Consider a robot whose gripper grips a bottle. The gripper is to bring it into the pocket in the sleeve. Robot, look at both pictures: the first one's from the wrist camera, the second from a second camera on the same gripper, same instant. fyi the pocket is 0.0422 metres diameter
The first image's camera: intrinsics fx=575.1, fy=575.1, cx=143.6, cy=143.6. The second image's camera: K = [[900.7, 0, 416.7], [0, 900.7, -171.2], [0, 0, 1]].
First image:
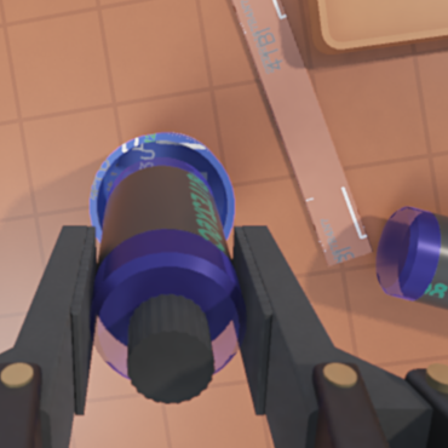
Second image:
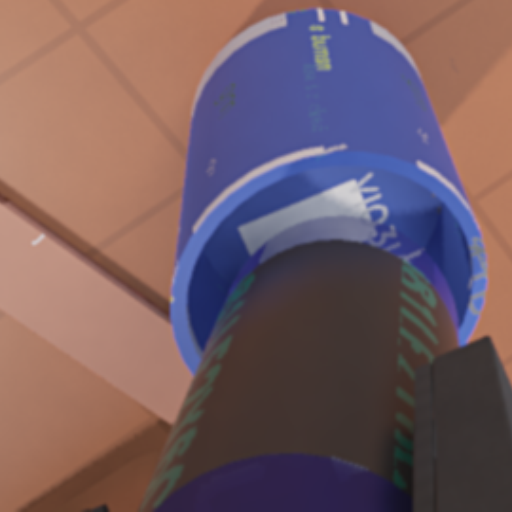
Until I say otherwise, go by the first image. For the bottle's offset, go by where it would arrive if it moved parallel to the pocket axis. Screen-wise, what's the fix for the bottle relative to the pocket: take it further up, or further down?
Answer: Take it further down on the screen.

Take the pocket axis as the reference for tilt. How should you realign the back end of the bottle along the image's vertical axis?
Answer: Tilt it up

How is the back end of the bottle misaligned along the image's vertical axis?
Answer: Tilted down

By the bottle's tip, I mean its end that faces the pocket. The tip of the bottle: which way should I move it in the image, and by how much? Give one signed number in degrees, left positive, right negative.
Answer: -4°

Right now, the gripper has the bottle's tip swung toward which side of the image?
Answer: Left
